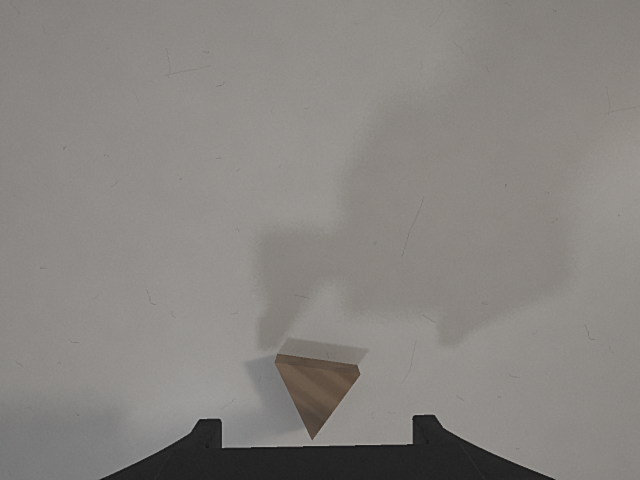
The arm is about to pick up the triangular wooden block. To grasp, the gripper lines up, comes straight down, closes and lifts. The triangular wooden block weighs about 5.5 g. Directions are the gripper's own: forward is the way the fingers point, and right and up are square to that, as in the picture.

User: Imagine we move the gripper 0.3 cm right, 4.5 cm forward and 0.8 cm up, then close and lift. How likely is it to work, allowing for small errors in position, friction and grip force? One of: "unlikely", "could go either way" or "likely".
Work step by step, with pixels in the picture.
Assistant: Open fingertips: (249, 373) and (398, 371)
Their height above the table: 0.4 cm
Way in: clear.
The fingers overlap it by 1.1 cm from their tips.
Width at the pads: 3.5 cm
Once gripped, the pads press on it about 10° from head-on.
Weight: about 5.5 g
Center of mass: (315, 386), 0.7 cm horizontally from the middle of where it's gripped
The pads can hold that.
Answer: likely

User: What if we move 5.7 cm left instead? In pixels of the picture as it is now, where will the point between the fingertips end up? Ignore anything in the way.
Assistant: (159, 436)

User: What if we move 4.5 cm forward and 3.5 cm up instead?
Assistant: (315, 314)

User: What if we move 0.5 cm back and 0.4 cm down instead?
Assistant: (317, 450)
